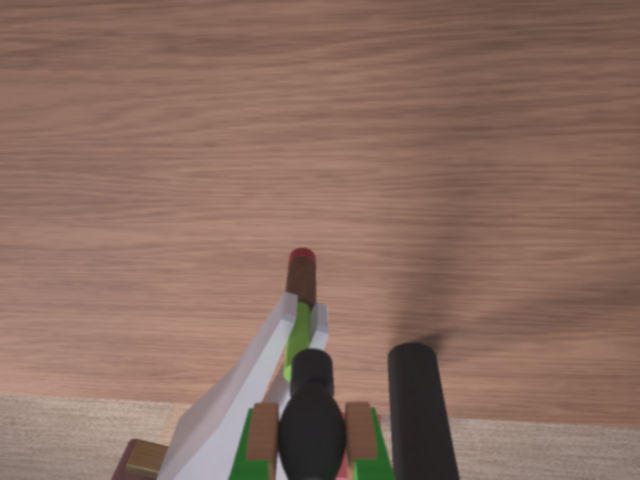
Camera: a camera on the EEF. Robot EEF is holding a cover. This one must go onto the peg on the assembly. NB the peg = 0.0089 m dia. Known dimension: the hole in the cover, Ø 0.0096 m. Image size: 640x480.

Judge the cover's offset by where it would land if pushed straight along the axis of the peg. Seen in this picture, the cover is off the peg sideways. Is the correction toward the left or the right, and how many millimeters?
Toward the left, 5.1 mm
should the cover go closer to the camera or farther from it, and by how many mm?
farther from the camera, 10.7 mm
